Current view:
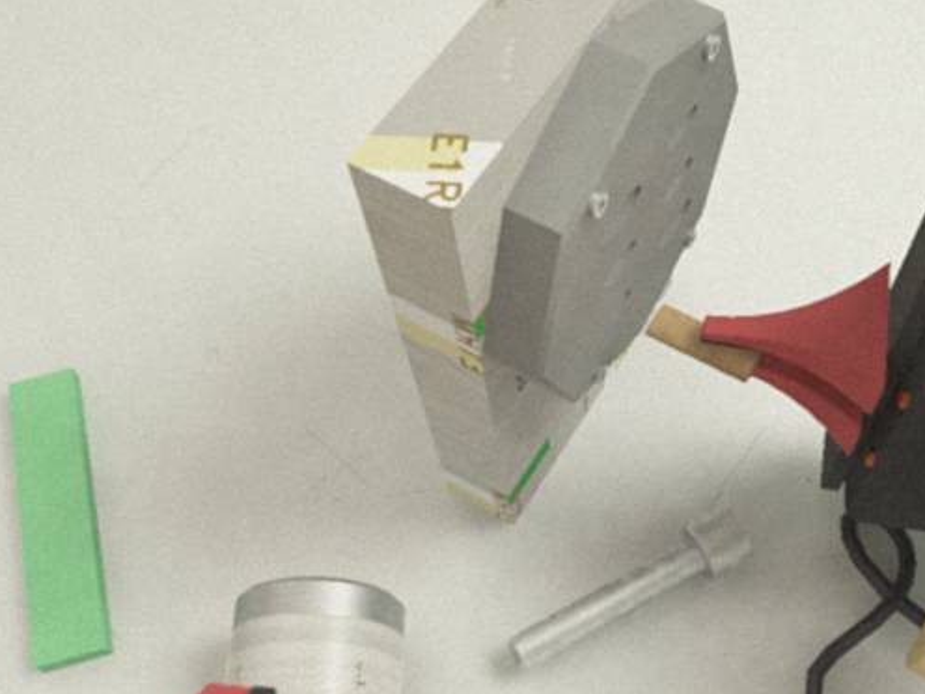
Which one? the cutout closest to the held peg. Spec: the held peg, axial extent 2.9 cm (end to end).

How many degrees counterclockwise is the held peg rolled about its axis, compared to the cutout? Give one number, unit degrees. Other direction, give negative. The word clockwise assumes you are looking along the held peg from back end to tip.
+2

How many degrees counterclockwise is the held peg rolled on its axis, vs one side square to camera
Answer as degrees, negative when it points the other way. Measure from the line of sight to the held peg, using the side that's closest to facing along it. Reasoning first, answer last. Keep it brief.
Across its tip, its midline runs from [644, 333] to [665, 304]
Square to the camera, that would run from [646, 337] to [663, 301]
So it's rolled about 29° clockwise
=> -29

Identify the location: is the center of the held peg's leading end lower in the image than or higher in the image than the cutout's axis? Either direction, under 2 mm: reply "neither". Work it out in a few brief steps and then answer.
Tip at [654, 319], cutout at [620, 305]
Gap along the axis ≈ 10.0 mm
Pushed straight in, it lands at [621, 302]
Its miss has a component of 2.9 px up in the image
Scale that way ≈ 3.86 px/mm
Offset = 2.9 / 3.86 = 0.8 mm
=> neither

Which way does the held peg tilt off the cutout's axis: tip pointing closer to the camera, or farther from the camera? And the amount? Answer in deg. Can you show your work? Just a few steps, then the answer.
If it were straight, the held peg would be seen about 77° from end-on
It's seen about 72° from end-on
Its back end leans 77 - 72 = 5° closer to the camera, so its tip points farther from the camera
=> 5 degrees farther

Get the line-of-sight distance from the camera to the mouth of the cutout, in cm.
29.5 cm

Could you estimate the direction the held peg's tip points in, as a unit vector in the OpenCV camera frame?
[-0.85, -0.45, 0.27]
